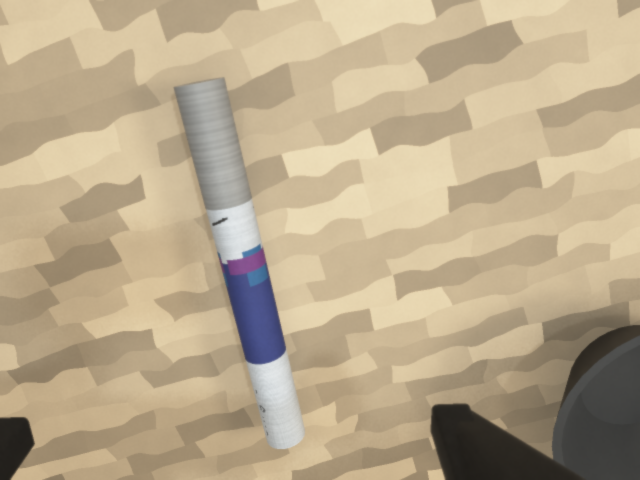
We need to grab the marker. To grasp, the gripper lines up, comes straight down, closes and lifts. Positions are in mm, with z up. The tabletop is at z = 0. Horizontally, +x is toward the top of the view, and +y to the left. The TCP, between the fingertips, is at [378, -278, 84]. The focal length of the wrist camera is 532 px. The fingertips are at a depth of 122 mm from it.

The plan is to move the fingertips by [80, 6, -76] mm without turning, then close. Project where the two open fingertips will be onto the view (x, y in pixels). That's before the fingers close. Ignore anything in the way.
[86, 53] and [380, 45]

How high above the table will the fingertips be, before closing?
8 mm

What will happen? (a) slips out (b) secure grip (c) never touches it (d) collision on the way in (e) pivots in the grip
c
